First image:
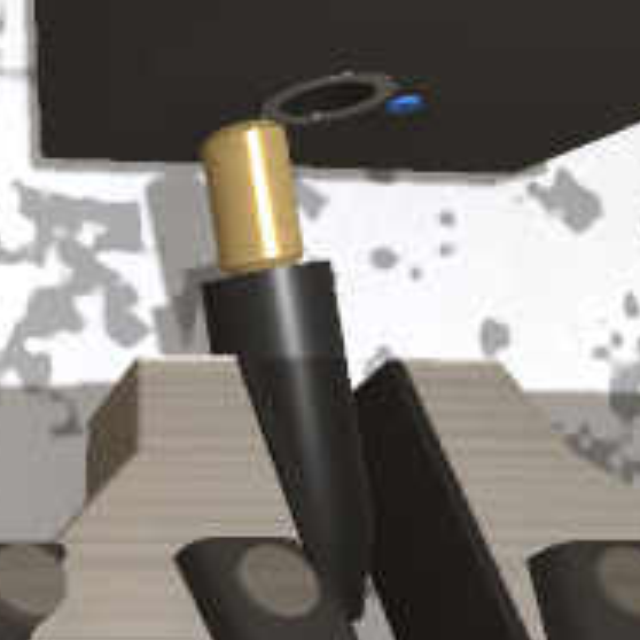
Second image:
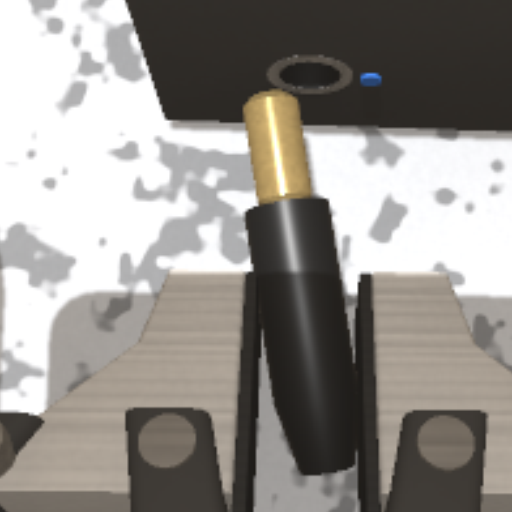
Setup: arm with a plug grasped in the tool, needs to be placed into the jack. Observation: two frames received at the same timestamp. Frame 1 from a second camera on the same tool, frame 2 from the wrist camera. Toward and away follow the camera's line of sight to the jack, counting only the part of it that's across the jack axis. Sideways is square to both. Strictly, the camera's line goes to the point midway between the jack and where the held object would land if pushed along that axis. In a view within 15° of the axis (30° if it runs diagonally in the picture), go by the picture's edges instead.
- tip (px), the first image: (240,127)
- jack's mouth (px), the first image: (326,99)
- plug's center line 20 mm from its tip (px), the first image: (282,391)
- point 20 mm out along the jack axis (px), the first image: (347,376)
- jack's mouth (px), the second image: (310,75)
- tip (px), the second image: (269,97)
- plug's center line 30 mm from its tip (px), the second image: (316,398)
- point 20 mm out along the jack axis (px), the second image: (308,285)
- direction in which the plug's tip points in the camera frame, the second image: [-0.15, -0.99, 0.01]
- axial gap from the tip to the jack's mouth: 1 mm
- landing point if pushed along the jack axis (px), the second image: (269,92)
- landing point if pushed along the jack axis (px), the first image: (239,121)

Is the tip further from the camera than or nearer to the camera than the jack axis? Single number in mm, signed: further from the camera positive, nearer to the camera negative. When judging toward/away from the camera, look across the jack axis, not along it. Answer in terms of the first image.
1

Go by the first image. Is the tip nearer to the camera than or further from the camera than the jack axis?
further

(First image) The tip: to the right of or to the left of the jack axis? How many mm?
left, 5 mm

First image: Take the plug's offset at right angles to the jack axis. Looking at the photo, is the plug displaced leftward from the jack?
Yes

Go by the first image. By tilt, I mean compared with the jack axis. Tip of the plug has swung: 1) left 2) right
1

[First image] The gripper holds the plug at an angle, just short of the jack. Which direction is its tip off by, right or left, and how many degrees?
Left, 4.3 degrees

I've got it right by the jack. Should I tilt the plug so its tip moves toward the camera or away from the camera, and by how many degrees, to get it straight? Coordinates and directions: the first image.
Tip away from the camera, 10.5°

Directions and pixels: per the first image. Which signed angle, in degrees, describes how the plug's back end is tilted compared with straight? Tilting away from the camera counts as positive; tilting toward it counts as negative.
+10.5°
